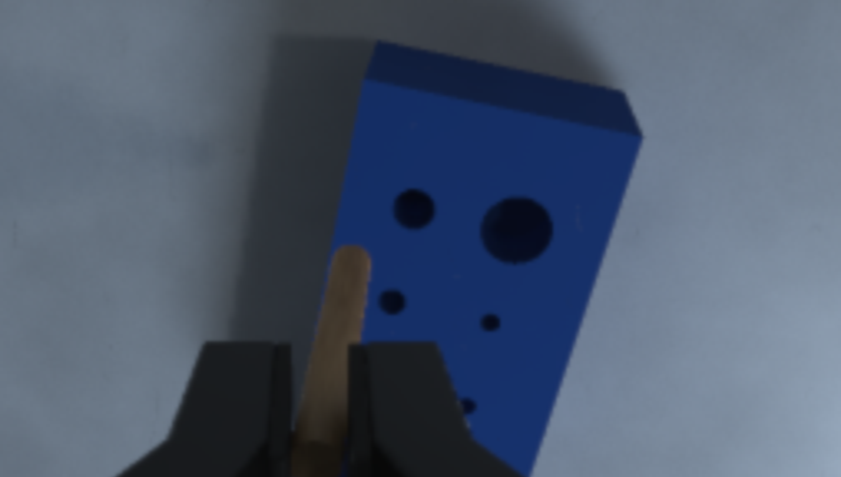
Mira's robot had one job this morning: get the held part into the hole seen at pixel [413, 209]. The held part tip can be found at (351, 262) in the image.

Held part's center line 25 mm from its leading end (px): (340, 321)
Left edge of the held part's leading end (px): (332, 259)
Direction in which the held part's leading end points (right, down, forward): [0.09, -0.48, 0.87]
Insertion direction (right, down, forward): [0.12, -0.50, 0.86]
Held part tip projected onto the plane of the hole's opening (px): (364, 211)
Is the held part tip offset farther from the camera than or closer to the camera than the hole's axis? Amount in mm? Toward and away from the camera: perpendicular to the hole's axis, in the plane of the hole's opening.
2.3 mm farther
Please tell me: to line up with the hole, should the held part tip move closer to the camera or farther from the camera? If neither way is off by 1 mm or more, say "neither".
Closer
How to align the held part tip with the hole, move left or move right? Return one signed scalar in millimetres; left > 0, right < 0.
-9.5
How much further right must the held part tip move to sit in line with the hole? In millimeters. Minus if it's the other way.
9.5
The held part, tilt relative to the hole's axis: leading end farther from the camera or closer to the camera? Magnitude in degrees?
2° farther
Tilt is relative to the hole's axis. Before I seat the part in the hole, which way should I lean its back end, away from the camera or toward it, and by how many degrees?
Away from the camera, by 2 degrees.
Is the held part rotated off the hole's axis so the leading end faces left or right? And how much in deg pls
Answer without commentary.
2° left
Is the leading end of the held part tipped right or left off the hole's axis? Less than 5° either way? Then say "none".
none
